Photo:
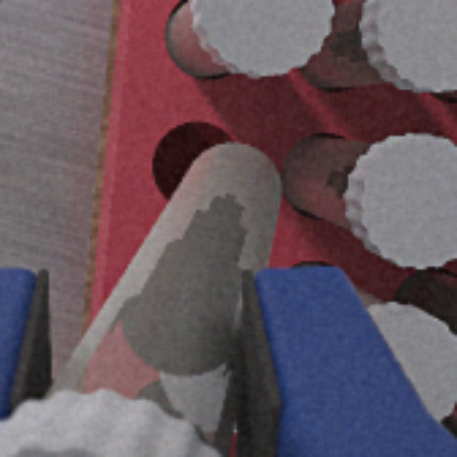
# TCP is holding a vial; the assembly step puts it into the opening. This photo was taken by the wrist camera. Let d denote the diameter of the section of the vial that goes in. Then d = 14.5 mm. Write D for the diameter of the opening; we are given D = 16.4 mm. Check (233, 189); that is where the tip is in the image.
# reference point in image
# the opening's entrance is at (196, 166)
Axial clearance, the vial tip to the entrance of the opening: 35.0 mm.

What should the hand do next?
Swing the vial's tail end 13.9° to the right and 8.8° toward the top of the picture, pivoting on its tip. Shift the vial 1.3 mm to the left and 1.5 mm toward the top of the picture. Then guide it straight in.
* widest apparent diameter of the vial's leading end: 87 px
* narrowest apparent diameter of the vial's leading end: 84 px
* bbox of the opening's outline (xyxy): [152, 121, 241, 210]
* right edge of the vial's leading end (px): (277, 190)
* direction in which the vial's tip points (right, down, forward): [0.17, -0.07, 0.98]
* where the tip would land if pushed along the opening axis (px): (203, 174)
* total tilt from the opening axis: 16.6°
